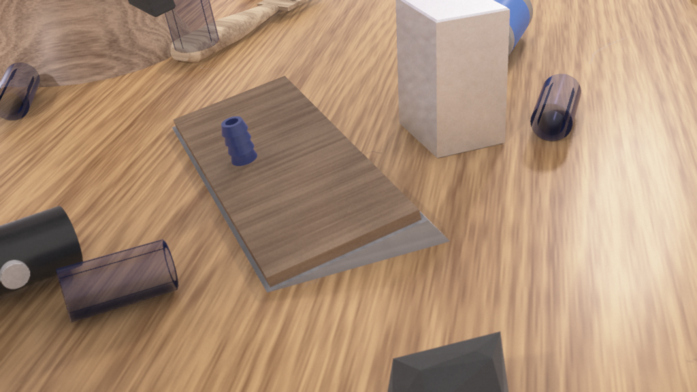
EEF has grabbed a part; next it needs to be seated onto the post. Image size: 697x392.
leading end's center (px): (197, 44)
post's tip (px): (231, 121)
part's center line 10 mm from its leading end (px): (188, 12)
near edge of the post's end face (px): (233, 126)
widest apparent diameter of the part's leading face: 46 px
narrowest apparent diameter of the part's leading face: 15 px
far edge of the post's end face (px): (230, 117)
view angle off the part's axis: 72°
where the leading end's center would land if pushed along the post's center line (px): (222, 115)

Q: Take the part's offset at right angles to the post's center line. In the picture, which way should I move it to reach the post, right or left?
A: right

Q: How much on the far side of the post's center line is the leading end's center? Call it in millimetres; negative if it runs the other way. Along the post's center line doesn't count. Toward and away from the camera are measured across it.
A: +6.5
